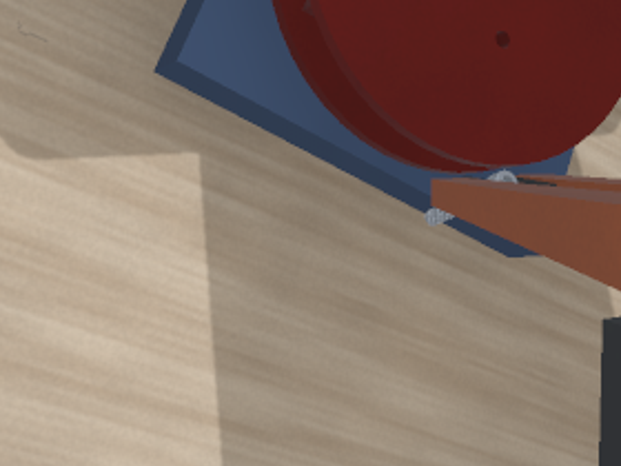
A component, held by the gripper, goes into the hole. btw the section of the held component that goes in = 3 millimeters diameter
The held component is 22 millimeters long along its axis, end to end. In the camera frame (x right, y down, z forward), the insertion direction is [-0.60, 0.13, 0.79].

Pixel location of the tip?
(431, 218)

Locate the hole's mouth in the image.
(502, 39)

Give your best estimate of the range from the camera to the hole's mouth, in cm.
21.0 cm

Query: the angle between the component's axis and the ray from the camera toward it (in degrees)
39

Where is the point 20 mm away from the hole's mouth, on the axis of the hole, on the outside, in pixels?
(571, 17)

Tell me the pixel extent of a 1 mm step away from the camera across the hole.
4.1

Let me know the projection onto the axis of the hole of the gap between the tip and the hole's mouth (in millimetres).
0.4

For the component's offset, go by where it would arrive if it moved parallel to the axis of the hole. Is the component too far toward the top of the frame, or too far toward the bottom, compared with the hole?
Too far toward the bottom

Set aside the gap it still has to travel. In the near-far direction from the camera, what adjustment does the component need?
Move it farther from the camera.

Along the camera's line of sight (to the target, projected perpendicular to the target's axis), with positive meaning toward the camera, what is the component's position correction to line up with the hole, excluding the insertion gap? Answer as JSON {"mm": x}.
{"mm": -24.7}

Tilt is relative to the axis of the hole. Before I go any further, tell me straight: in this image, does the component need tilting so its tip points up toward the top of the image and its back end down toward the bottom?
Yes

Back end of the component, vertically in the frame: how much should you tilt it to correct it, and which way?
10°, down

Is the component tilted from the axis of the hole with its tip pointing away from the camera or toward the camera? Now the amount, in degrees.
Can't tell exactly from this view: somewhere between 24 deg toward and 11 deg away. I'd look again from closer, or from another side.
